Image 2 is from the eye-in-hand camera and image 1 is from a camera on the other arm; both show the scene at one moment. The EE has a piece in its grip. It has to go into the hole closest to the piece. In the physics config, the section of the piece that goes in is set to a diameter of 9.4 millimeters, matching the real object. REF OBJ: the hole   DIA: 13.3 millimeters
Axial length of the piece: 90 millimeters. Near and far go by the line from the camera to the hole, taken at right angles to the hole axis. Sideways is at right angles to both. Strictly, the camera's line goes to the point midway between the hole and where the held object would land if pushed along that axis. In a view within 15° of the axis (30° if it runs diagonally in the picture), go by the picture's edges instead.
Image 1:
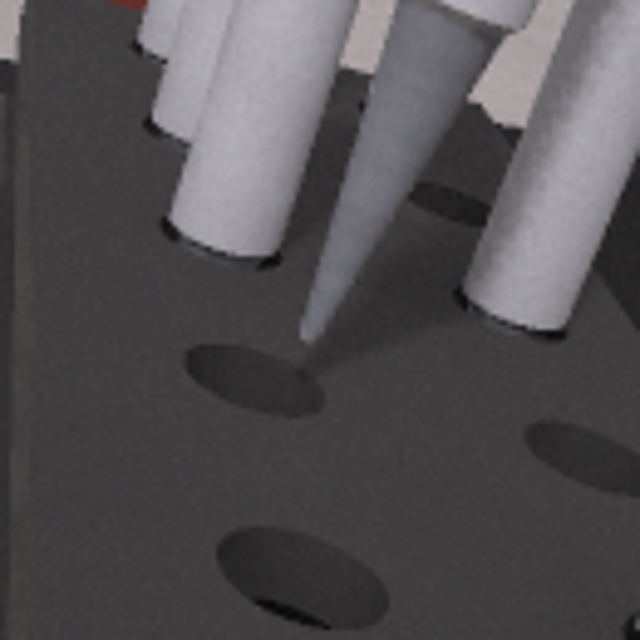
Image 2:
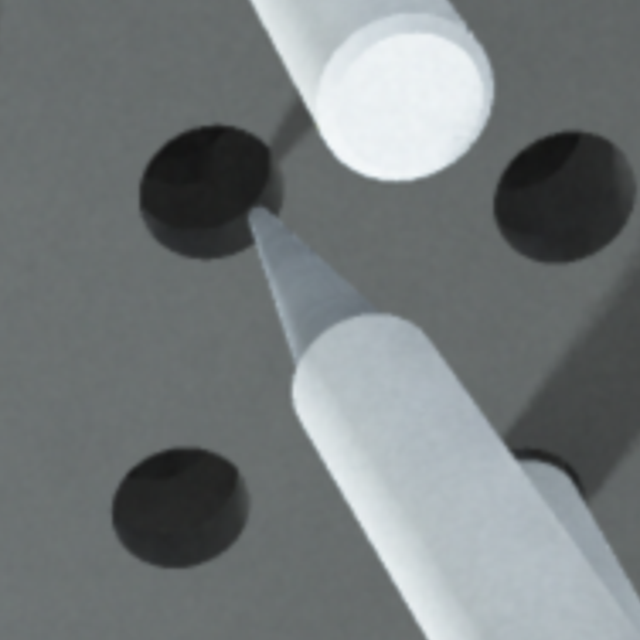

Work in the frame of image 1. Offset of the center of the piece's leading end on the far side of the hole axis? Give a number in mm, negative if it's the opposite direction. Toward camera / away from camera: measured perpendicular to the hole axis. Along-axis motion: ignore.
1
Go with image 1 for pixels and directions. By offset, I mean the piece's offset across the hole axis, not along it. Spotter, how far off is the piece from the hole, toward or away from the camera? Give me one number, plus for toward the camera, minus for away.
-1 mm
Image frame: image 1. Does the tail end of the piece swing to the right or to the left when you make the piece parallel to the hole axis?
left
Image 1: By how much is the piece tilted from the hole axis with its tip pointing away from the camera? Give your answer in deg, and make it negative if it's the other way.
-2
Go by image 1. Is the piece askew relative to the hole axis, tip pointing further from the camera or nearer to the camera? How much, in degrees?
nearer, 2°
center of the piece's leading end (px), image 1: x=308, y=337
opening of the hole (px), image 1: x=255, y=379
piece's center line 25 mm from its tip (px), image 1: x=426, y=73
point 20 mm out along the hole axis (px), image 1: x=325, y=170
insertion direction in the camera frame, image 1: [-0.28, 0.84, 0.46]
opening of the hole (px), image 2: x=211, y=193
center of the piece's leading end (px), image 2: x=258, y=216
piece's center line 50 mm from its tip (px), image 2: x=443, y=501
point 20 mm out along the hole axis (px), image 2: x=252, y=290
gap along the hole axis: 5 mm
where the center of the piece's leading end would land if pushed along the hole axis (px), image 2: x=248, y=193
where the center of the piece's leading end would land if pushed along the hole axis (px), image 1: x=290, y=387
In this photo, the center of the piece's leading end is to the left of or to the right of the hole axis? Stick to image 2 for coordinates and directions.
right
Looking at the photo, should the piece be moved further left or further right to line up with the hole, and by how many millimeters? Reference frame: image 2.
Further left, 3 mm
